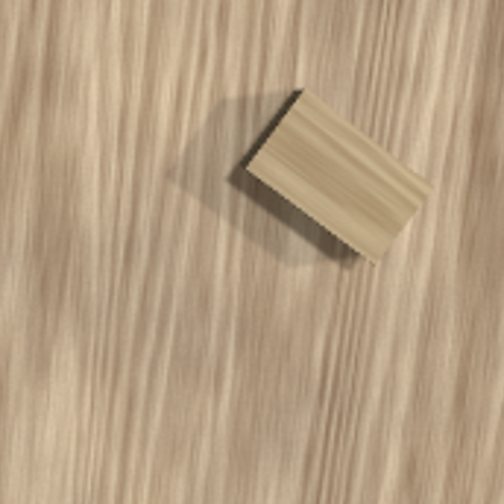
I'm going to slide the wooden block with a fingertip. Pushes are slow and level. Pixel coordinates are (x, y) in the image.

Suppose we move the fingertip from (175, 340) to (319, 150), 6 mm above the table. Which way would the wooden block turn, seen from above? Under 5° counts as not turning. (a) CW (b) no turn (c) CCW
a
